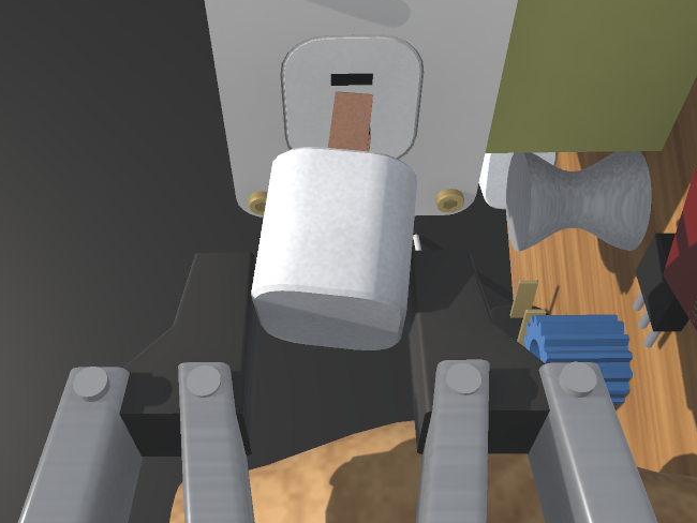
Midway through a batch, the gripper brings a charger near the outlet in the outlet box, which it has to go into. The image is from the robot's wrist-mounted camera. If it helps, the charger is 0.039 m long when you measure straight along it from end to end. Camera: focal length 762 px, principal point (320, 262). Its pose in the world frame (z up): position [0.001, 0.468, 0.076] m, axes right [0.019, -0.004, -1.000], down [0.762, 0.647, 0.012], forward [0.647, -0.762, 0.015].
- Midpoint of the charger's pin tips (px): (354, 115)
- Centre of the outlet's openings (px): (351, 106)
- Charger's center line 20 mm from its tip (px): (341, 217)
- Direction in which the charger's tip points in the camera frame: [0.12, -0.92, 0.37]
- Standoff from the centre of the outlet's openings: 6.1 mm
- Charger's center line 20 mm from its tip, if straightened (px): (357, 200)
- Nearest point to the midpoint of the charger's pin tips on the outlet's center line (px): (352, 129)
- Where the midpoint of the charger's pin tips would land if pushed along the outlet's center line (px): (353, 92)
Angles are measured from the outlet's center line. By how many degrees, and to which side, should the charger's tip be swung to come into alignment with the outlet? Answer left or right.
7.9 degrees, left
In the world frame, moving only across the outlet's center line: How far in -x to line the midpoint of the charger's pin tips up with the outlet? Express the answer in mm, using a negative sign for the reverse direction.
-3.4
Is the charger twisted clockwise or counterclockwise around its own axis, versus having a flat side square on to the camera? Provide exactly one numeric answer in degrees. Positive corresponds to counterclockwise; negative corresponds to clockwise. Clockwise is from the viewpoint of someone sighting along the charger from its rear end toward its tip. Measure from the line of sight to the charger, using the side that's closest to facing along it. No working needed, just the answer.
+3.5
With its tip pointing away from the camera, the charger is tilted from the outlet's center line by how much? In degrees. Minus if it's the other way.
-14.7
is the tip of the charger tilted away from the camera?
no
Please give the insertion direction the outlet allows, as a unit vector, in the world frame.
[-0.22, -0.98, 0.00]
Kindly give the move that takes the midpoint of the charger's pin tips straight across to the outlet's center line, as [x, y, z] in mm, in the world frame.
[3.4, -0.8, 0.3]
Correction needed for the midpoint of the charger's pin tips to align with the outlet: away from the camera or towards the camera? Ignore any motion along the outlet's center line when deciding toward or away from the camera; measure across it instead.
Away
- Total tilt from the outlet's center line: 16.7°
